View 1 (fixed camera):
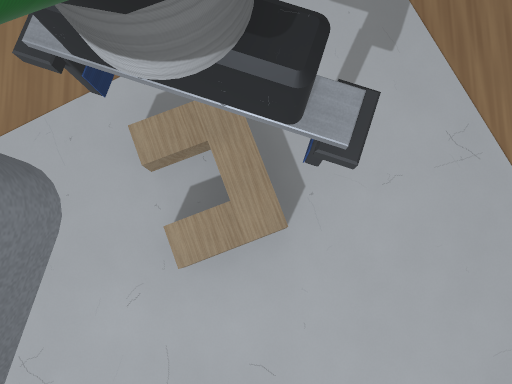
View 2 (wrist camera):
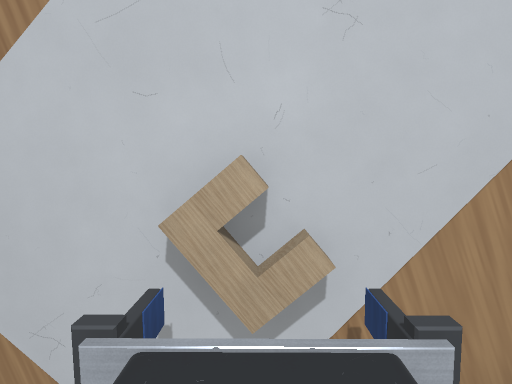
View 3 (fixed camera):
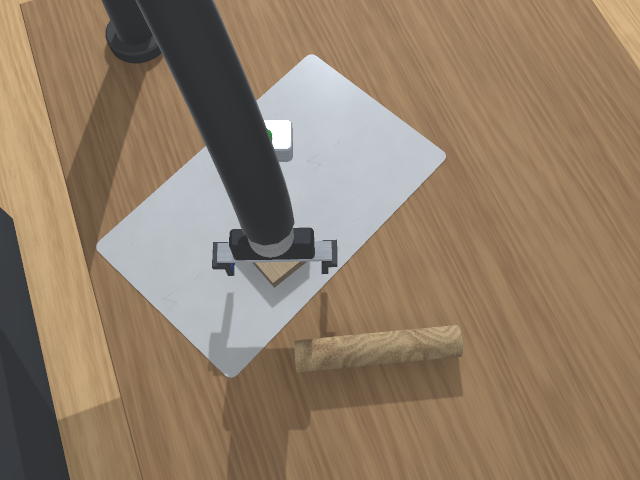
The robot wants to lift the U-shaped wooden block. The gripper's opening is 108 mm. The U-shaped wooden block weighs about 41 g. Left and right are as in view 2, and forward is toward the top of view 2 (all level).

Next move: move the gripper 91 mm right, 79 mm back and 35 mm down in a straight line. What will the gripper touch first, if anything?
The table
